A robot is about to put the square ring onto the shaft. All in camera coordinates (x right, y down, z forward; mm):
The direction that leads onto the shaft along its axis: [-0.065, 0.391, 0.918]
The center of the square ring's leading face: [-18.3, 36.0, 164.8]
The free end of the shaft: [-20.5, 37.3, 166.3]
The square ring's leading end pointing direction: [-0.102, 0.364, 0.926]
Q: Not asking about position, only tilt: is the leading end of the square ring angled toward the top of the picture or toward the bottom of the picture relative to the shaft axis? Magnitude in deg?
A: 2 deg up

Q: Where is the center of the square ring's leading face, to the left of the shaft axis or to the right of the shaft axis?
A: Right

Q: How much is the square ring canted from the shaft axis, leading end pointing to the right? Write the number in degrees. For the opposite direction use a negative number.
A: -2

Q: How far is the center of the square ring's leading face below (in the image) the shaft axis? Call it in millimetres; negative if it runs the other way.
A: -1
